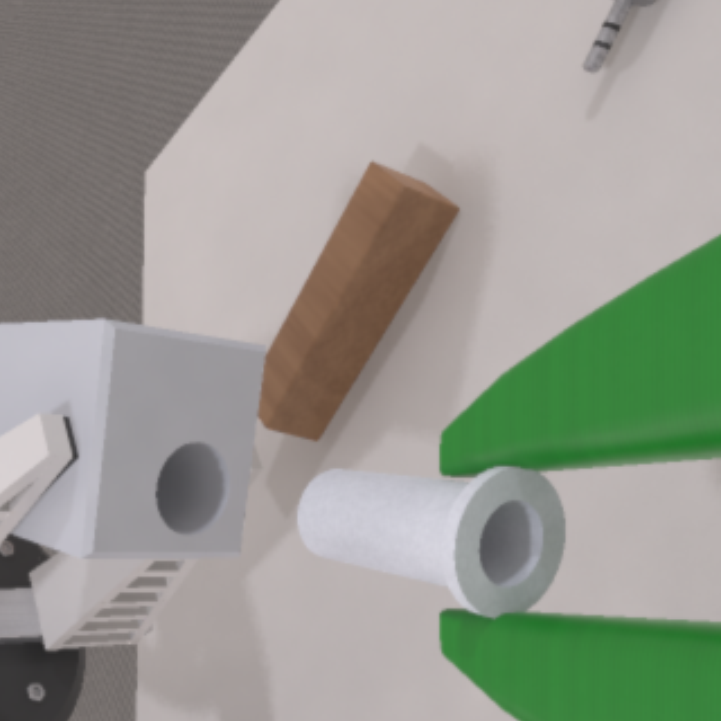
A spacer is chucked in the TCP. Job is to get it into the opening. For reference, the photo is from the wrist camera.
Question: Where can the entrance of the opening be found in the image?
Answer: (193, 489)
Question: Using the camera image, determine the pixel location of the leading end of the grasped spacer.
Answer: (334, 513)
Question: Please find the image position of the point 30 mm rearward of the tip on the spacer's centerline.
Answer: (487, 539)
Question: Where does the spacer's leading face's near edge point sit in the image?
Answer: (298, 506)
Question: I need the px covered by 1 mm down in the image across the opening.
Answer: 5.5
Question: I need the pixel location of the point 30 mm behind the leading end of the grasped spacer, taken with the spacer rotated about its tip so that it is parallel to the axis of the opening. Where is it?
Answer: (507, 547)
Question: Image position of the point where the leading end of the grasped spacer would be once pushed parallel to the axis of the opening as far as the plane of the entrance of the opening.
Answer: (208, 489)
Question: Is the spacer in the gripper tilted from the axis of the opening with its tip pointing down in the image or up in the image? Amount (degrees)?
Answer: Down, 1°
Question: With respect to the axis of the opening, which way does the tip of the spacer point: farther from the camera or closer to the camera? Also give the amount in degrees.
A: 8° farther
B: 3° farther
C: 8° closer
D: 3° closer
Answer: A
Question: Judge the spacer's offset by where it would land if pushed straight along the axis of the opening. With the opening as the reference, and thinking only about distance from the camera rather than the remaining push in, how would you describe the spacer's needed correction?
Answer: Closer to the camera
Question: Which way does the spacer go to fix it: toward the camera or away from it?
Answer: Toward the camera, 3.3 mm.
